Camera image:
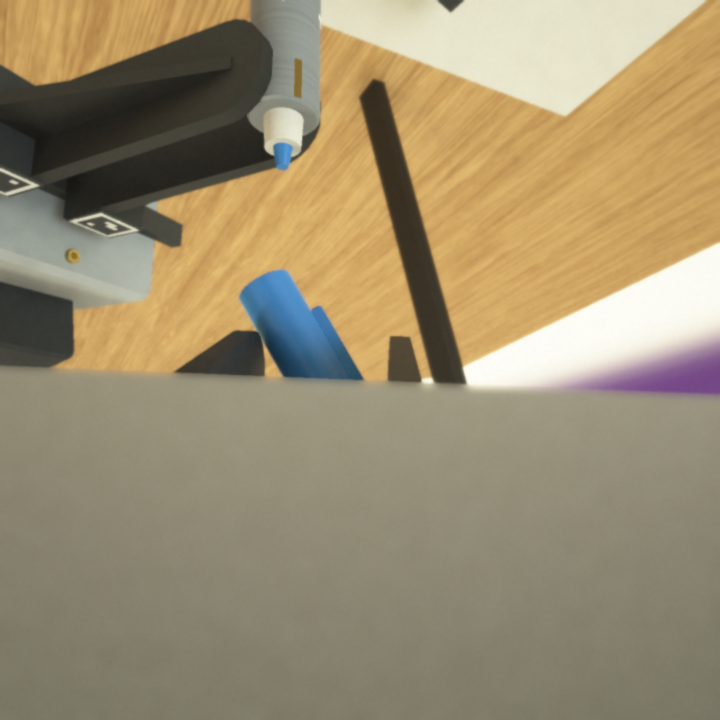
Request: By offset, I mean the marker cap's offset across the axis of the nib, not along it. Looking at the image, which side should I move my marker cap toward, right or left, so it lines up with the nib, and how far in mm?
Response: Right, 4 mm
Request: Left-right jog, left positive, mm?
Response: -4 mm
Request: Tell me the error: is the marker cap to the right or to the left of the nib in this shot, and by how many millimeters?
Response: To the left, 4 millimeters
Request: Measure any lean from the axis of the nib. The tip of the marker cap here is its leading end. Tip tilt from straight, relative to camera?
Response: 5° away from the camera.
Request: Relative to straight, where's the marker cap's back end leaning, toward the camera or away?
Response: It's leaning toward the camera.
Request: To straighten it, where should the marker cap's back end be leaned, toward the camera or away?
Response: It should be leaned away from the camera.
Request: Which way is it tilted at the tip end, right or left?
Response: left
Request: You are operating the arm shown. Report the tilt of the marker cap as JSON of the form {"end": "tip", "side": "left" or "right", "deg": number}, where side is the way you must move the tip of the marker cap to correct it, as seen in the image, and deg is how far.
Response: {"end": "tip", "side": "right", "deg": 30}
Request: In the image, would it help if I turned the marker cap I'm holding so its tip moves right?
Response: Yes
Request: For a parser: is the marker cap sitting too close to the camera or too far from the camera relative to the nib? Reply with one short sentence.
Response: It is too far from the camera.
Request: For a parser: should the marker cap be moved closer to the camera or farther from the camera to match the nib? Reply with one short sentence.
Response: It should be moved closer to the camera.
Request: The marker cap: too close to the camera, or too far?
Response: Too far
